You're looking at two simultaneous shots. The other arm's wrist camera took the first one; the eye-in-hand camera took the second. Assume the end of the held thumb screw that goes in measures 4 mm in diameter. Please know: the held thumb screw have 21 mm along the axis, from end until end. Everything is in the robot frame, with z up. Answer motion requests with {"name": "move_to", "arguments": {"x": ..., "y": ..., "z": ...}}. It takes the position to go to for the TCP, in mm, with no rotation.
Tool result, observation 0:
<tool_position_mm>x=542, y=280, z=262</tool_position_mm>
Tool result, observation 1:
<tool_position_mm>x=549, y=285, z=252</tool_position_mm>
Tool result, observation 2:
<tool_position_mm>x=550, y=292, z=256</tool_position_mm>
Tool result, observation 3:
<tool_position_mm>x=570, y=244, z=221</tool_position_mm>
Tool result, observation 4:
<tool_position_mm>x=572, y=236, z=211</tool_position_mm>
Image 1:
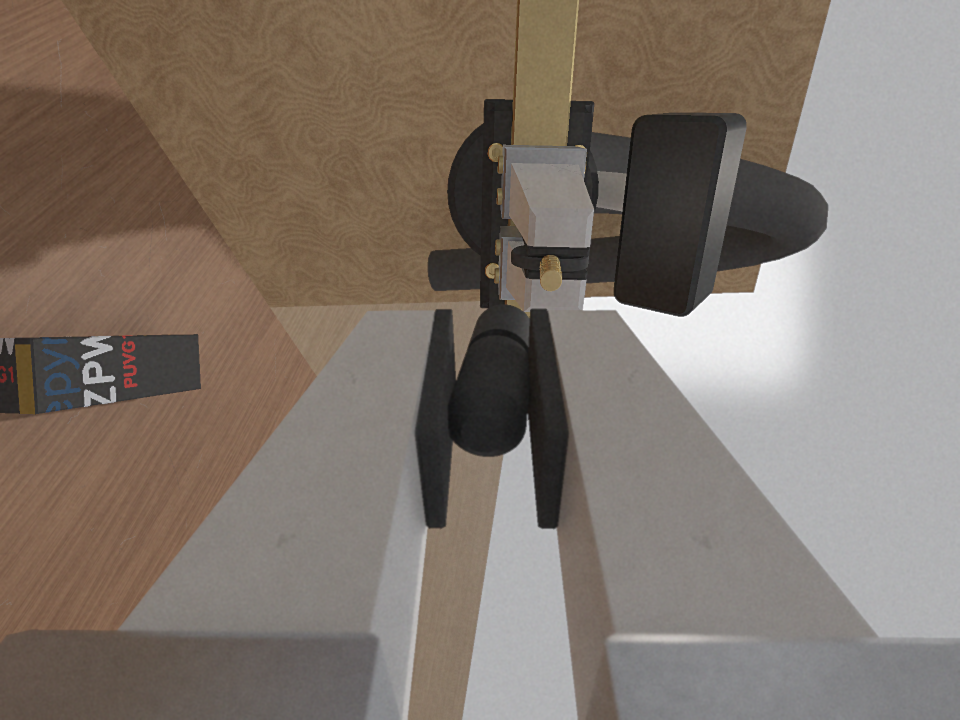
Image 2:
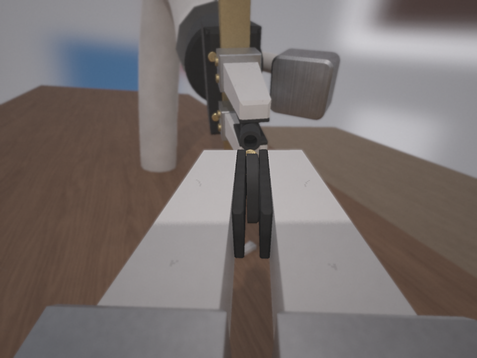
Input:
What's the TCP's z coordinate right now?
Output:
211 mm
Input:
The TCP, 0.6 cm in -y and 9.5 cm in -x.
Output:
{"name": "move_to", "arguments": {"x": 477, "y": 230, "z": 211}}
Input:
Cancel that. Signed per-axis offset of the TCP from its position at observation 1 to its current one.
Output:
x=23, y=-49, z=-41
